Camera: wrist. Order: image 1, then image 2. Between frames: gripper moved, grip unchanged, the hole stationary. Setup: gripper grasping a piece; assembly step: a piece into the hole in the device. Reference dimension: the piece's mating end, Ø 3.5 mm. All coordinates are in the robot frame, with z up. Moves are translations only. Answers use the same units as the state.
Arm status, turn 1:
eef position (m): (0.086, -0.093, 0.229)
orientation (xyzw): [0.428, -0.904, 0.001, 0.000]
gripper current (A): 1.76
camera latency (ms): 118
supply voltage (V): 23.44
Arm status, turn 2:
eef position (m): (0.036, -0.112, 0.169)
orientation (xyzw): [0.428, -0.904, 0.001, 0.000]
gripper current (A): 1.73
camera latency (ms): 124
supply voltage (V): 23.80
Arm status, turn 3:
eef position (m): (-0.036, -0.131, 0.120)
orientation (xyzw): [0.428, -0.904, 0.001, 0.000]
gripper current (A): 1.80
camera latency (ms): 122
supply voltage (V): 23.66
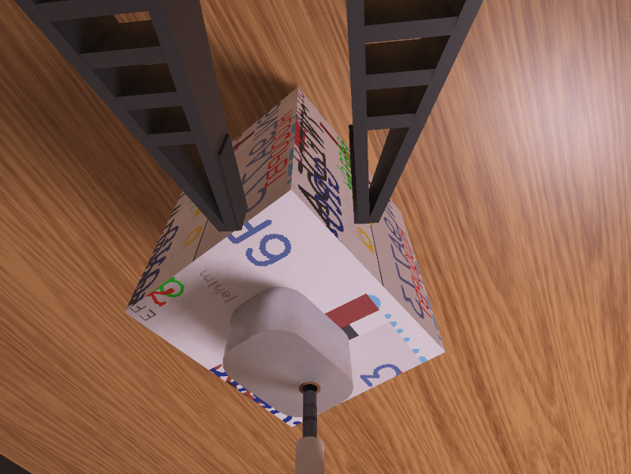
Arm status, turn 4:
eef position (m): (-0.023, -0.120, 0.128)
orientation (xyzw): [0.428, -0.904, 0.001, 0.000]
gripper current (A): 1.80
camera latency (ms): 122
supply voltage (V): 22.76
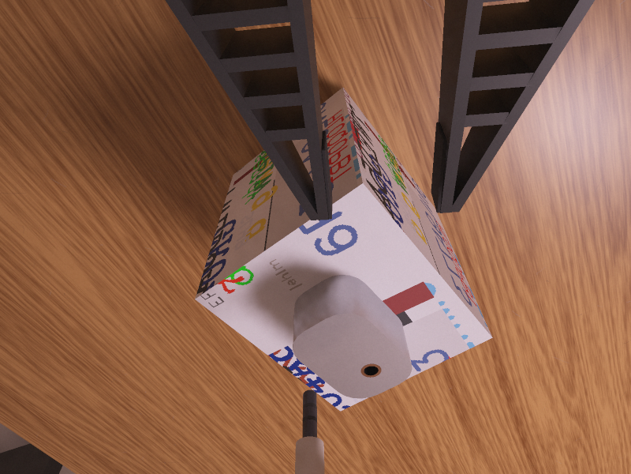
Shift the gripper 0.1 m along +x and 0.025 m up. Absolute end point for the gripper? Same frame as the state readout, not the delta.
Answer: (0.077, -0.120, 0.153)
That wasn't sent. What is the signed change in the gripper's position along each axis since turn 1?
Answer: (-0.109, -0.027, -0.101)
